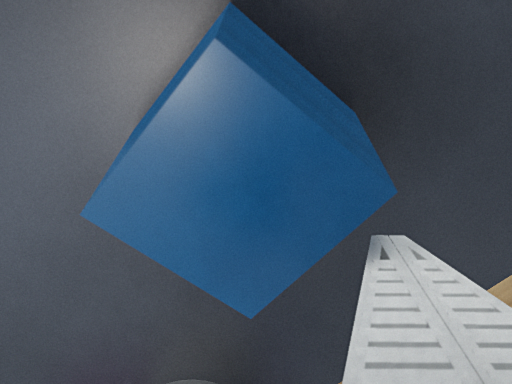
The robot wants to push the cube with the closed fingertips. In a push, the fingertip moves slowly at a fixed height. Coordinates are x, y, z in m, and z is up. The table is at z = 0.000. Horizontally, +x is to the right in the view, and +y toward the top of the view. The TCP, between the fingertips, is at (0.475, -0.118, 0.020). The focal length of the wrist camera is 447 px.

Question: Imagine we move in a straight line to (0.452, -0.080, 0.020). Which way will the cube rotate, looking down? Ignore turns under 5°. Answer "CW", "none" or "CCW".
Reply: CCW
